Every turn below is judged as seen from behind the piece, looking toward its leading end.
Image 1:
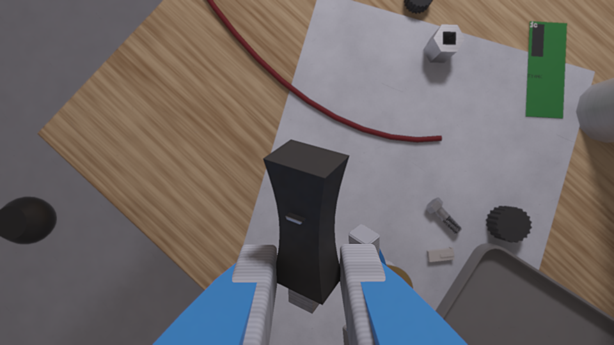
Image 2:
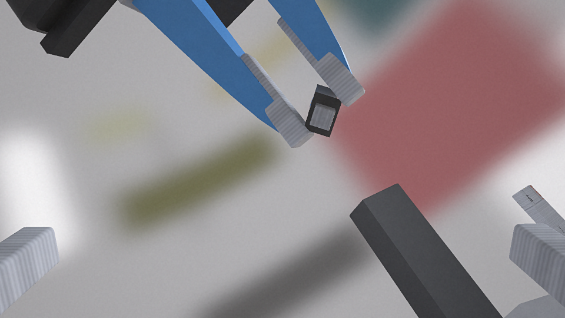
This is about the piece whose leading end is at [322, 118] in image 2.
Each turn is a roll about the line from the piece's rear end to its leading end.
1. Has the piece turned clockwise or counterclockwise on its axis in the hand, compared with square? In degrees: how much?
clockwise, 31.8°
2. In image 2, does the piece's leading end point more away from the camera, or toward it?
toward
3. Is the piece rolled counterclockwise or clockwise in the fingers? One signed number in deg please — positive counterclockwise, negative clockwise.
-31.8
